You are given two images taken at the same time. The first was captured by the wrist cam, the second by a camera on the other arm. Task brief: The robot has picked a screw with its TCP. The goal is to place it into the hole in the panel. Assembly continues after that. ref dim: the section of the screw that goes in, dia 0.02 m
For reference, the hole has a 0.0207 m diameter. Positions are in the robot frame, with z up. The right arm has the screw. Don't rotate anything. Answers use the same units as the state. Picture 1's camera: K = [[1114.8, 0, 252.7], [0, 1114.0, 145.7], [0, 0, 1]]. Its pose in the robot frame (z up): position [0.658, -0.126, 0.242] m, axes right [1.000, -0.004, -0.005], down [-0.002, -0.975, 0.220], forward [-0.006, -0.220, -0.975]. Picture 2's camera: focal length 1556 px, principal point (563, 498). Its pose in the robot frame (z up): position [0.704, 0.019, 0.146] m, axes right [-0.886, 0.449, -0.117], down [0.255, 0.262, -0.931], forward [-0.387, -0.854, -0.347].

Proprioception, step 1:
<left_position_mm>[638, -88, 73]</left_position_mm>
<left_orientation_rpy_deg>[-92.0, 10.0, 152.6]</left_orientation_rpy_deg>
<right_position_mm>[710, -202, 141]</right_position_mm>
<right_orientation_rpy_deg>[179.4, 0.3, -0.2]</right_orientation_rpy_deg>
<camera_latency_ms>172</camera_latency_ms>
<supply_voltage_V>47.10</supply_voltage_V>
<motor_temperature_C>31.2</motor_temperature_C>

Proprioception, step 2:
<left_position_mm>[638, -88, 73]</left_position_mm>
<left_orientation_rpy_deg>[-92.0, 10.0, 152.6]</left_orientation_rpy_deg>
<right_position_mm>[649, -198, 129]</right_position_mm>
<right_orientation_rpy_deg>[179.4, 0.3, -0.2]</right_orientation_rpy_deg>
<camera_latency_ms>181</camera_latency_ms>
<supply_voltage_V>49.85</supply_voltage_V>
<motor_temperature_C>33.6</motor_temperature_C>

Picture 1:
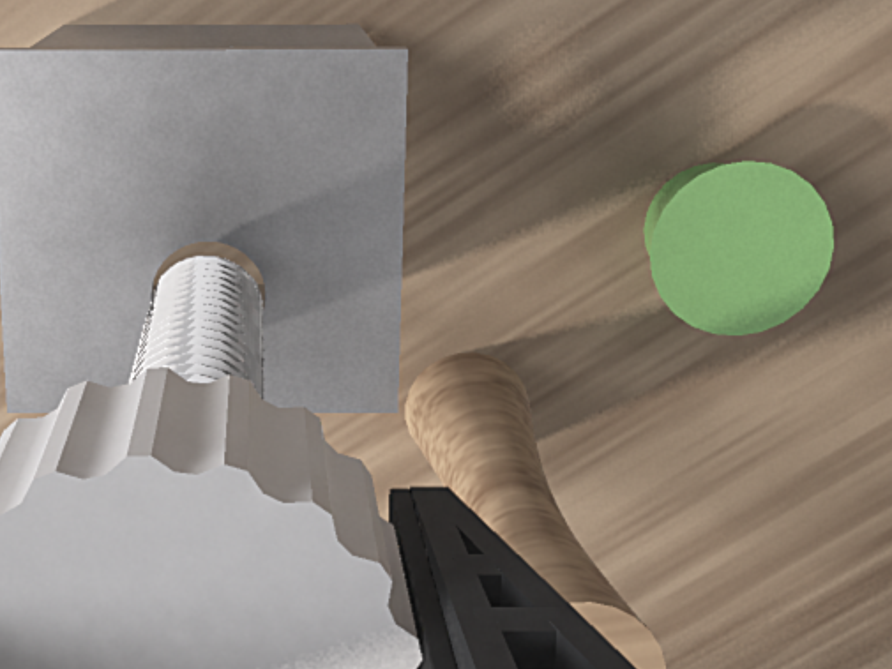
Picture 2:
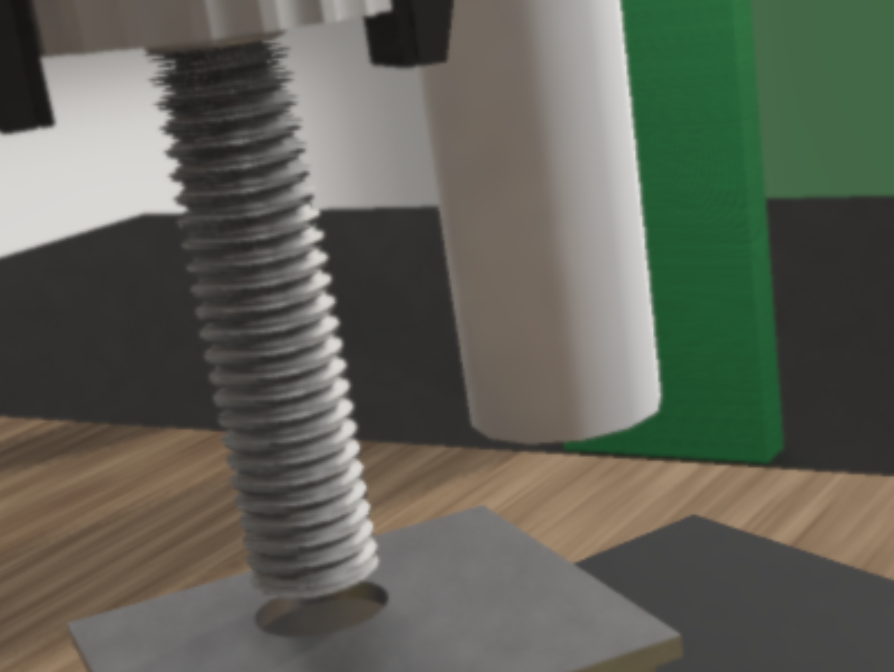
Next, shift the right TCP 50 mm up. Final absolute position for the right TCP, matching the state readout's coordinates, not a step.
[649, -198, 179]
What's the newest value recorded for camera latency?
181 ms
